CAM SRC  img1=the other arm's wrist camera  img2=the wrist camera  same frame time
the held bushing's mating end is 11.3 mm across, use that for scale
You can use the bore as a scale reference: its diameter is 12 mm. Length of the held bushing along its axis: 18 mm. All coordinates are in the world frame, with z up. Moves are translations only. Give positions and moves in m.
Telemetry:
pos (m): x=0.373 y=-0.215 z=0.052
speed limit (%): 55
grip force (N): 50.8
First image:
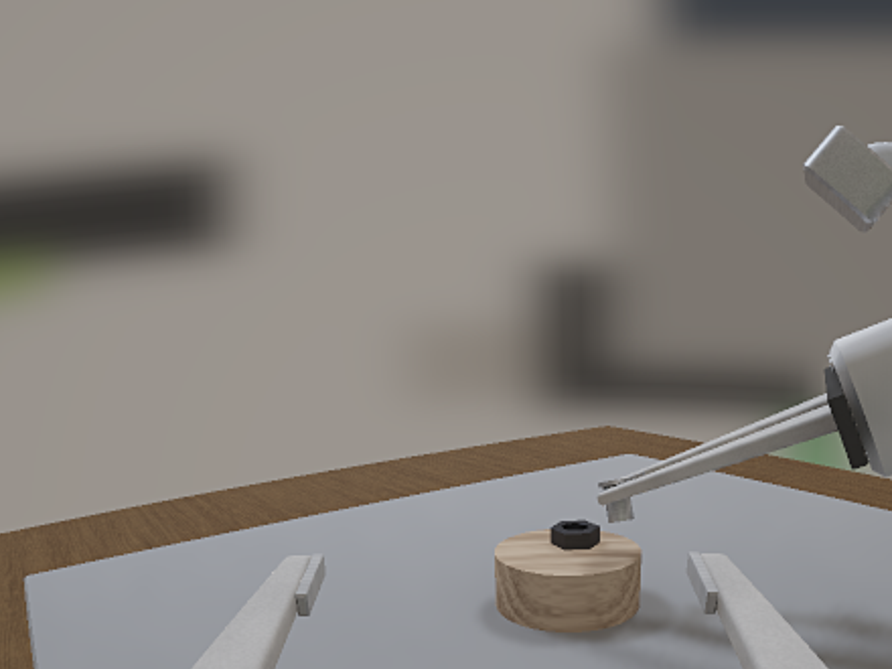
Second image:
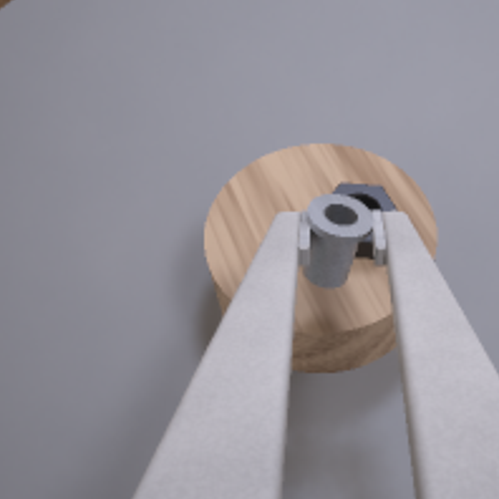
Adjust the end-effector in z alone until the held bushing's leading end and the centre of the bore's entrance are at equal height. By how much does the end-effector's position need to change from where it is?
x=0.000 y=0.000 z=-0.007
